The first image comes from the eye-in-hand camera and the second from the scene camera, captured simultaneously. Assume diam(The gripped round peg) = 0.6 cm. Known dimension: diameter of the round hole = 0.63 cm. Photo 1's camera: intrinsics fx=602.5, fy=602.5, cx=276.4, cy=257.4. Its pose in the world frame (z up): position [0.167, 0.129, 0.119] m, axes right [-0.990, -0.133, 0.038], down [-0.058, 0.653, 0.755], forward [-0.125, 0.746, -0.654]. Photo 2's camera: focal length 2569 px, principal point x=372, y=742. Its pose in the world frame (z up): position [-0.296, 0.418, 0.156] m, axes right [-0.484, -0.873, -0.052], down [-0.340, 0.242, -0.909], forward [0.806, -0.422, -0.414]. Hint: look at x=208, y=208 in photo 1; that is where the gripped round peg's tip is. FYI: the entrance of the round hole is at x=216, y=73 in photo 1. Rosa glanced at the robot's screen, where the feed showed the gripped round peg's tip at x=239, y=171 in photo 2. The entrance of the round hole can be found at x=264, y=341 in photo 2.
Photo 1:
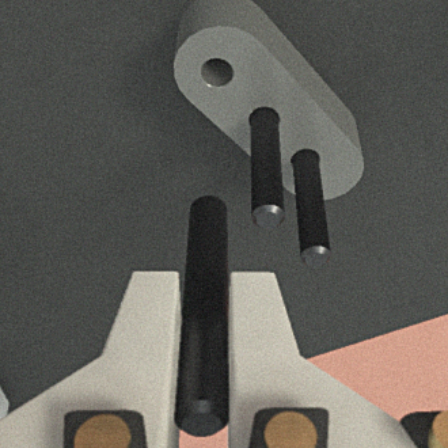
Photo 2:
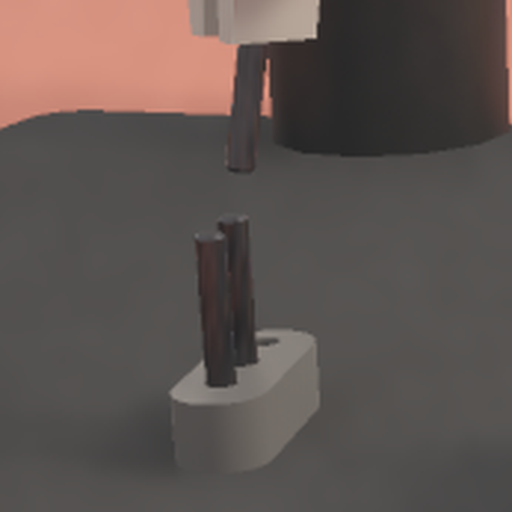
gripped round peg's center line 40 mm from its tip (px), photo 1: x=202, y=411
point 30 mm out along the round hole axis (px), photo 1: x=212, y=175
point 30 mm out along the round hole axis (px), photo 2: x=253, y=195
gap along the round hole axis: 35.1 mm
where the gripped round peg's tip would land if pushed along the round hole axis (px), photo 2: x=252, y=343
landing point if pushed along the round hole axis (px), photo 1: x=215, y=84
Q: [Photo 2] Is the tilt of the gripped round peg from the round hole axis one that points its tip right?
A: no
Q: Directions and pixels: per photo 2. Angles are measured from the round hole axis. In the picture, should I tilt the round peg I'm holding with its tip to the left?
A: No
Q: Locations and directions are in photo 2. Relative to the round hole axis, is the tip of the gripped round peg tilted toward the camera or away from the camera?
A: toward
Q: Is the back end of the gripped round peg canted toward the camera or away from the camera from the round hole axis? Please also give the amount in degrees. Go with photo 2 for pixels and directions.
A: away, 5°
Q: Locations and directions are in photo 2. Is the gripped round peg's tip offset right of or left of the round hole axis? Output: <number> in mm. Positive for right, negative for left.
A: -2.4
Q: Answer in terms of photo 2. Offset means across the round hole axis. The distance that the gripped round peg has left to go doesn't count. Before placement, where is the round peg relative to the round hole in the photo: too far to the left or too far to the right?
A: It's too far to the left.
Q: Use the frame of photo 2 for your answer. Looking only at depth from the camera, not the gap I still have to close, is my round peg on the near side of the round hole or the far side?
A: It's on the near side.
